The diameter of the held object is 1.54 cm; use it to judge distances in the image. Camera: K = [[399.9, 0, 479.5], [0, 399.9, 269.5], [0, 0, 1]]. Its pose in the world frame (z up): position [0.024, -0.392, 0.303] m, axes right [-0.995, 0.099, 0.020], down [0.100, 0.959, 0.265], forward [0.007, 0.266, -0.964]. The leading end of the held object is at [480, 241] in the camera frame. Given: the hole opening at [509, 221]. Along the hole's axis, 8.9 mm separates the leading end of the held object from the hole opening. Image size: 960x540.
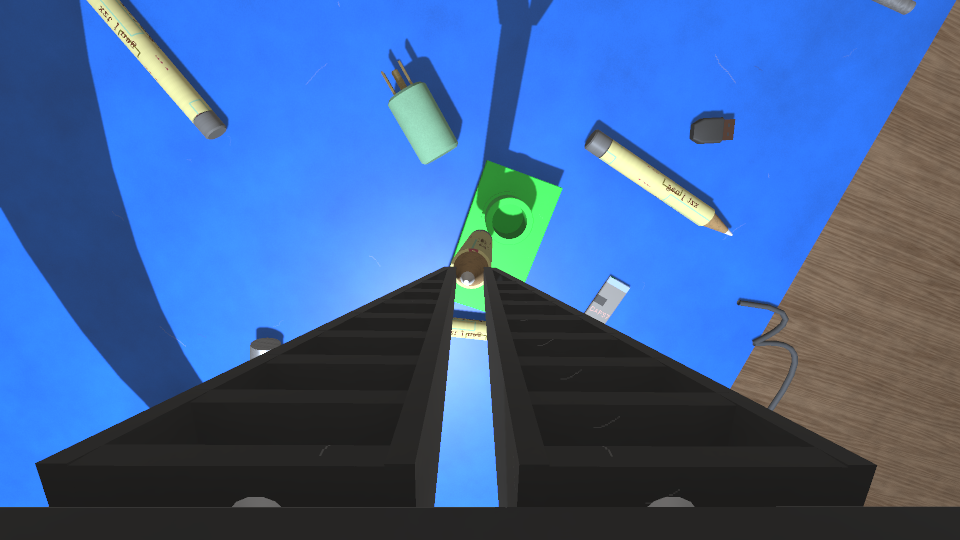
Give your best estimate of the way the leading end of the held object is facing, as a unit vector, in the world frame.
[-0.04, 0.11, -0.99]

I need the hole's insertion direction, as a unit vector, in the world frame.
[0.00, 0.00, -1.00]

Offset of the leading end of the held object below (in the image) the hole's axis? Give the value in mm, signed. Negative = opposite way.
11.1

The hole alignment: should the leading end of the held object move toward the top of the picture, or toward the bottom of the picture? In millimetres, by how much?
Up, 11.1 mm

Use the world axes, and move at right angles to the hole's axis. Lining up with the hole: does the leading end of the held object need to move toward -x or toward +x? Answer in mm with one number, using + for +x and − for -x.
-20.2

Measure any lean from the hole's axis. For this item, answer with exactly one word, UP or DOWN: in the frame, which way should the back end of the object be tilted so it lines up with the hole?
DOWN

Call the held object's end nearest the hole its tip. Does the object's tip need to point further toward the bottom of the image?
No

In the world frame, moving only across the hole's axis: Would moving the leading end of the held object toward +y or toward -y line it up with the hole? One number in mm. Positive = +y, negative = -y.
-9.1
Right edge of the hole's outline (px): [527, 221]
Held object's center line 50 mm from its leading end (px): [477, 250]
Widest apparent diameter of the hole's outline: 35 px
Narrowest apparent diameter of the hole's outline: 34 px
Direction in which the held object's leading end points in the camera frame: [0.03, -0.17, 0.99]
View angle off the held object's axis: 6 degrees
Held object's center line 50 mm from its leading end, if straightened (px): [482, 260]
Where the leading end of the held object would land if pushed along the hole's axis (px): [480, 238]
